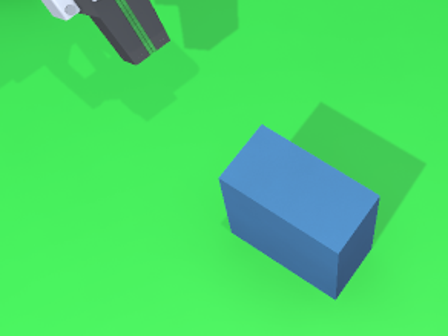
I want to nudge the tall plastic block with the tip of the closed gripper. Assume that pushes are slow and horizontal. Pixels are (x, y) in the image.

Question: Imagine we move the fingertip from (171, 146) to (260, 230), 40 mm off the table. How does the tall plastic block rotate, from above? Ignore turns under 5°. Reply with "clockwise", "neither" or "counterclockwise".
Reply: counterclockwise
